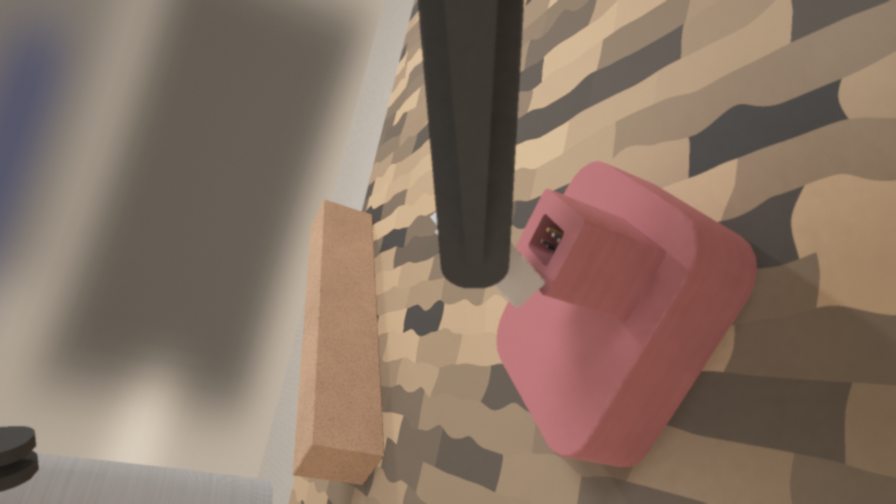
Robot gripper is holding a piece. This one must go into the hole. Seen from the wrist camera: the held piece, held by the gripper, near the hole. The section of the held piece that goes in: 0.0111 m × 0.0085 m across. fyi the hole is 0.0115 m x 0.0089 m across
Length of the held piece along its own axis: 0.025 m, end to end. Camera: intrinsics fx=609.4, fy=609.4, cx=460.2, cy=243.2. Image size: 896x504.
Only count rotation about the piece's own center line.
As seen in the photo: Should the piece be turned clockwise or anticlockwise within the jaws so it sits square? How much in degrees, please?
Clockwise, 27 deg

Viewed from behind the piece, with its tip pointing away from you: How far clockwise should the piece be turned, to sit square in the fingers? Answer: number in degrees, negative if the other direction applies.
27

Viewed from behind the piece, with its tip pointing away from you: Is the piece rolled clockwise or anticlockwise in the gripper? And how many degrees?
Anticlockwise, 27 deg

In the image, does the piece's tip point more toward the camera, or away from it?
Away

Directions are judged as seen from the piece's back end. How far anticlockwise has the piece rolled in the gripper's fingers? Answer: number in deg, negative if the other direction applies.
27
